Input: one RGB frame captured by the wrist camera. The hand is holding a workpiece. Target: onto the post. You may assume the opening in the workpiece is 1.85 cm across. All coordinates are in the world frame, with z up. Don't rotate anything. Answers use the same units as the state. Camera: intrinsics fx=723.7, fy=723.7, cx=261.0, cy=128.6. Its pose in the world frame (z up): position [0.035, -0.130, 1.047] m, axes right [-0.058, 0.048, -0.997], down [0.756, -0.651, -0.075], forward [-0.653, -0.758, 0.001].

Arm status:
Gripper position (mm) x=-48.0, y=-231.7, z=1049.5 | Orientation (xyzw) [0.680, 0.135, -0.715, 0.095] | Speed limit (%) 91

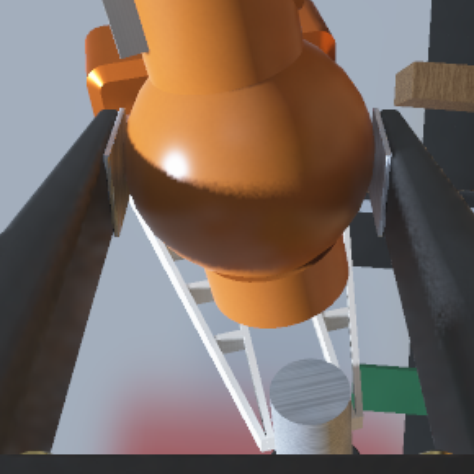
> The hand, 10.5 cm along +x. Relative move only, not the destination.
x=105.0, y=0.0, z=0.0
